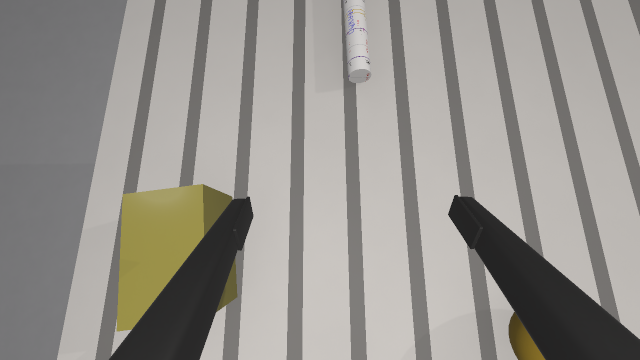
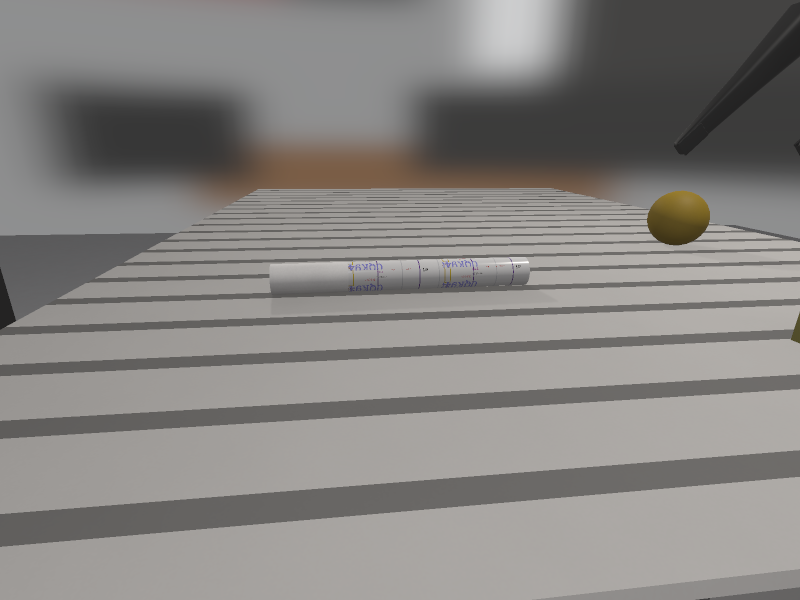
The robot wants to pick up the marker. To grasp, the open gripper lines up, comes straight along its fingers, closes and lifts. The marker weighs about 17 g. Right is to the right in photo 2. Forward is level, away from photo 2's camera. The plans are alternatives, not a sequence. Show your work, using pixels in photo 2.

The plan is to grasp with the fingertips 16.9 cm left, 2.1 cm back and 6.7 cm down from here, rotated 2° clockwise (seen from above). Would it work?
Open fingertips: (396, 266) and (410, 308)
Their height above the table: 0.7 cm
Way in: clear.
The fingers overlap it by 1.7 cm from their tips.
Width at the pads: 1.6 cm
Once gripped, the pads press on it head-on.
Weight: about 17 g
Center of mass: (402, 274)
The pads can hold that.
Answer: Yes

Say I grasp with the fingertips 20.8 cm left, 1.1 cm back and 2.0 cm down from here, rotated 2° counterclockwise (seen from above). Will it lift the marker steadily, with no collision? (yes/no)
Open fingertips: (326, 183) and (325, 196)
Their height above the table: 5.4 cm
Way in: clear.
Between the pads: nothing. They close 5.0 cm to the side of it.
Answer: no
